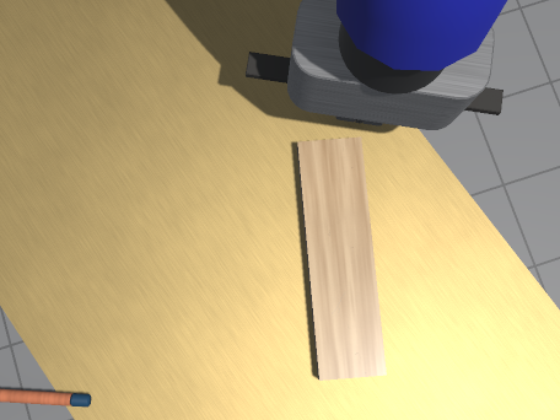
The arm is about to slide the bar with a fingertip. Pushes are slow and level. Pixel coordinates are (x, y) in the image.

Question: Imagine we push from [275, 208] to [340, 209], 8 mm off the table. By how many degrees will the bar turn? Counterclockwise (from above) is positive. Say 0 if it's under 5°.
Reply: -26
